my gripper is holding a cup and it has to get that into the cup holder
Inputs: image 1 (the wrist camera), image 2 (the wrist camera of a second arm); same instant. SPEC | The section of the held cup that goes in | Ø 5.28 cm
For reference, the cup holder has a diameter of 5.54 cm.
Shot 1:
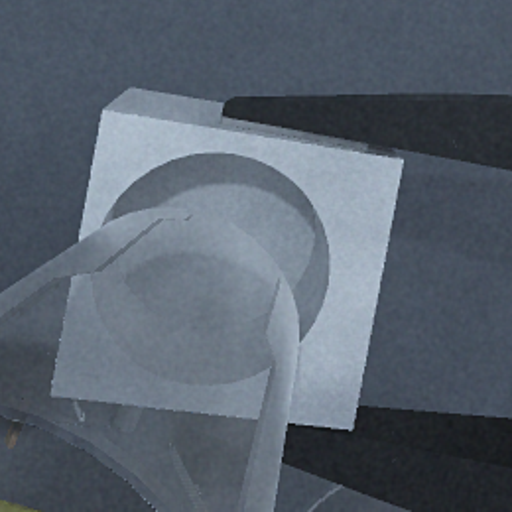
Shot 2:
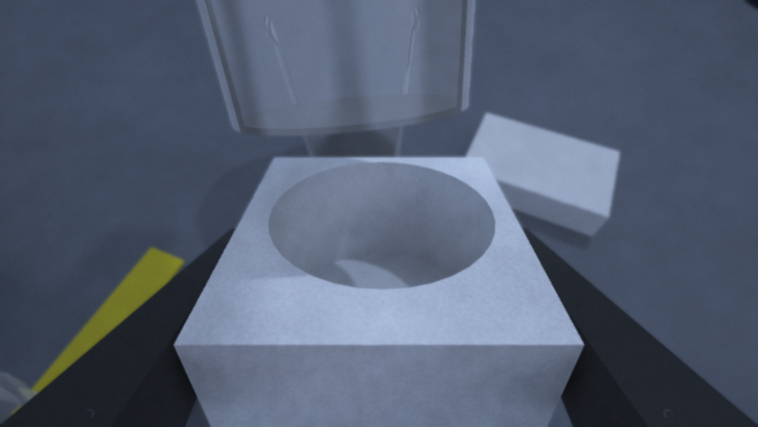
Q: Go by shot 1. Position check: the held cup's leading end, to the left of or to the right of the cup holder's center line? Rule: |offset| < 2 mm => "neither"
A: Left
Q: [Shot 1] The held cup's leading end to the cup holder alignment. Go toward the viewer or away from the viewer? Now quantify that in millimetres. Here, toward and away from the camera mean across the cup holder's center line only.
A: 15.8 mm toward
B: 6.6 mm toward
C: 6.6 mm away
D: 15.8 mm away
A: B
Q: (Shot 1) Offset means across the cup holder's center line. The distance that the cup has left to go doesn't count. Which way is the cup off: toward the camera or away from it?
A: Away from the camera, 6.6 mm.
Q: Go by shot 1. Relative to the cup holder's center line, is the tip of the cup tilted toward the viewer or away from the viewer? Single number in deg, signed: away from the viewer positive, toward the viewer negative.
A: -4
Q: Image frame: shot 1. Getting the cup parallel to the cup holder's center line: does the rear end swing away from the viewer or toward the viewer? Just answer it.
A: Toward
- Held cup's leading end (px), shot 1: [173, 331]
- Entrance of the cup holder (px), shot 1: [212, 269]
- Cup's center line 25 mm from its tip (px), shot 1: [135, 390]
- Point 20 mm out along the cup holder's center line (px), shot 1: [210, 298]
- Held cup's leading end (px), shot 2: [351, 112]
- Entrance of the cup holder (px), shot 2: [381, 210]
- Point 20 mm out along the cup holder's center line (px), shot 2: [382, 134]
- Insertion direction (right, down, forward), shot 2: [0.00, 0.84, 0.55]
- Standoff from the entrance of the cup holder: 22.9 mm
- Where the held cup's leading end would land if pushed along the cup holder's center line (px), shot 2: [355, 197]
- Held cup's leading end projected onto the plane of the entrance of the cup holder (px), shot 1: [179, 295]
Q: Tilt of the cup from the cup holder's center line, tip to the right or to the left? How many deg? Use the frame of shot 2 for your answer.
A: 4° right
